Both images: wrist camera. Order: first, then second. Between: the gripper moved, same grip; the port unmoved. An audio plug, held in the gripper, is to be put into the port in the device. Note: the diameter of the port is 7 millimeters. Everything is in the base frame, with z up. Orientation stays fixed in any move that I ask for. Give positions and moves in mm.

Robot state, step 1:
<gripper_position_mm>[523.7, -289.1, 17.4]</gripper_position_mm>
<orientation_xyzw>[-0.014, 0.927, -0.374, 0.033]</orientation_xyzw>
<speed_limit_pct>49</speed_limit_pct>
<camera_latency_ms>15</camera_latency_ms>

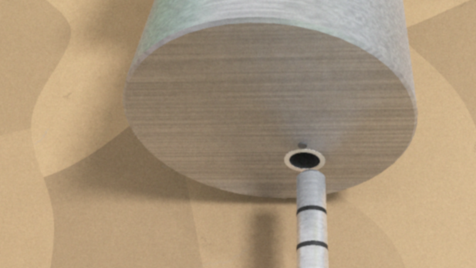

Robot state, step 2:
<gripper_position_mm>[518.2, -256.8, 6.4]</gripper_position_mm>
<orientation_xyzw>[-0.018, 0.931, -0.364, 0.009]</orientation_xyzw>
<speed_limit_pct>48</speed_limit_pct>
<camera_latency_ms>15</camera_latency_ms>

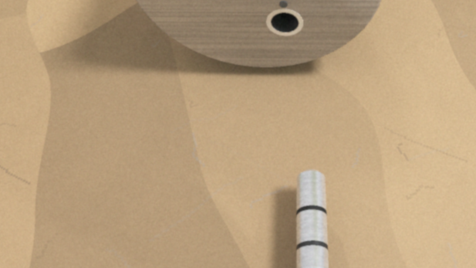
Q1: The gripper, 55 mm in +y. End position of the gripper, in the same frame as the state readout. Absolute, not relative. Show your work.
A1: Now at [518.2, -256.8, 6.4]
Move by [0.0, 55.0, 0.0]
x: 518.2 + 0.0 = 518.2
y: -256.8 + 55.0 = -201.8
z: 6.4 + 0.0 = 6.4
Final answer: [518.2, -201.8, 6.4]

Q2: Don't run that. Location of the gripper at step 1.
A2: [523.7, -289.1, 17.4]

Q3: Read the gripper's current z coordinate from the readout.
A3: 6.4
